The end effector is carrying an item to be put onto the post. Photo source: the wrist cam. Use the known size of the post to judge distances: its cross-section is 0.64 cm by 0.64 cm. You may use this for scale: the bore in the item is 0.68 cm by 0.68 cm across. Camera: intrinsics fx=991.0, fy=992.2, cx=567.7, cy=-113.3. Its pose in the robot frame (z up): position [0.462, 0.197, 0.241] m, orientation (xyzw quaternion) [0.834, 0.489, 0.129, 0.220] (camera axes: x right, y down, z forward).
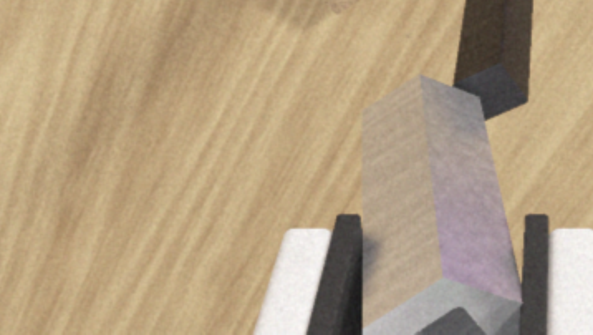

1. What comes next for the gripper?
Tilt the item's back end 9.2° left and 13.4° away from the camera, pivoting on its leading end. Shift the item 7 mm right and 5 mm towards the camera. Then slide it straight on.

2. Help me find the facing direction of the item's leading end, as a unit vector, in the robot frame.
[0.08, -0.27, -0.96]

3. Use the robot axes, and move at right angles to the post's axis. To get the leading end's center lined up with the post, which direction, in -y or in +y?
+y

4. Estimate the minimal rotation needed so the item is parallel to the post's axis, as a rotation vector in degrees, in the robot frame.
[16, 5, 0]

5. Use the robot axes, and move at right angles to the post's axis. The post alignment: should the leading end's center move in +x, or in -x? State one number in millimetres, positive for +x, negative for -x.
0

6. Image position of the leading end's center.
(423, 131)

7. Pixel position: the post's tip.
(490, 93)

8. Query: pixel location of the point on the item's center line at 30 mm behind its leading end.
(444, 326)

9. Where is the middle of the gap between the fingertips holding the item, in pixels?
(448, 272)

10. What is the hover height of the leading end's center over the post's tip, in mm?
2 mm

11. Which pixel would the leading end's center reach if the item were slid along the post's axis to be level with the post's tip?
(425, 118)

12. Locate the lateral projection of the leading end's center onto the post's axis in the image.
(489, 106)
